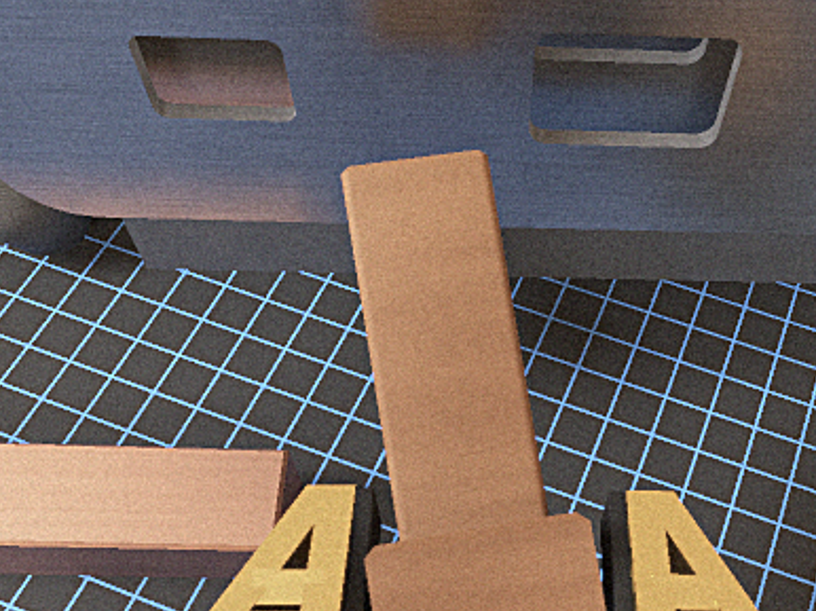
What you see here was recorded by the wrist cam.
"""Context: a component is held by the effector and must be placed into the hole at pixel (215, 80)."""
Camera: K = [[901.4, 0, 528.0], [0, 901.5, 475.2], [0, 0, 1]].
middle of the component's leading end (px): (415, 174)
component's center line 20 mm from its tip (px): (448, 371)
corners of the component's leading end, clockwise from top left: (347, 166), (479, 149), (477, 181), (356, 197)
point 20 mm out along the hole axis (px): (185, 229)
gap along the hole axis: 1.2 cm
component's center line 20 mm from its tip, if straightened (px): (406, 341)
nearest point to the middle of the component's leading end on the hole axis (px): (198, 168)
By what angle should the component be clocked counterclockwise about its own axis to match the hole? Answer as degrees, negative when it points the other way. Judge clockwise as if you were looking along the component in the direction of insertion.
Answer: 0
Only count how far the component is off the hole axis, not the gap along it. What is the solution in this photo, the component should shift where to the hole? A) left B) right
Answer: A
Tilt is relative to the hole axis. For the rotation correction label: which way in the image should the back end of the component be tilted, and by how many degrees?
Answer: Left, 15°
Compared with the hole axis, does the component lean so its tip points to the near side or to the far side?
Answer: near side
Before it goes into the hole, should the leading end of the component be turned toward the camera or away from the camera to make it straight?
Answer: away
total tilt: 24°
